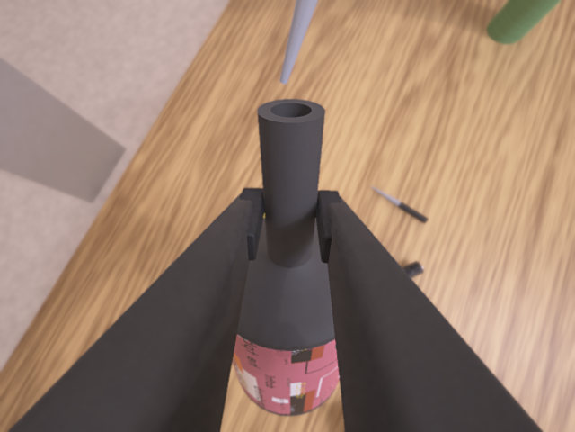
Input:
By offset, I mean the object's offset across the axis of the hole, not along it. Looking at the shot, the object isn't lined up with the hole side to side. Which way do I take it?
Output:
Right
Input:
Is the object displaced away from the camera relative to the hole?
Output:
Yes
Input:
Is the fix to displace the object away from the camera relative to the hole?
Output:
No
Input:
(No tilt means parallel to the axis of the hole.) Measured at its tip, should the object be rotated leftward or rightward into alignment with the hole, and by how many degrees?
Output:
Rightward, 18°
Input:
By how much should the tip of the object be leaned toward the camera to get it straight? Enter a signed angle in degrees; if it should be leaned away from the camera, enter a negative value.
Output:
-3°
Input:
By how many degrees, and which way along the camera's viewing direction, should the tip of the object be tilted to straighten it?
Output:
3° away from the camera
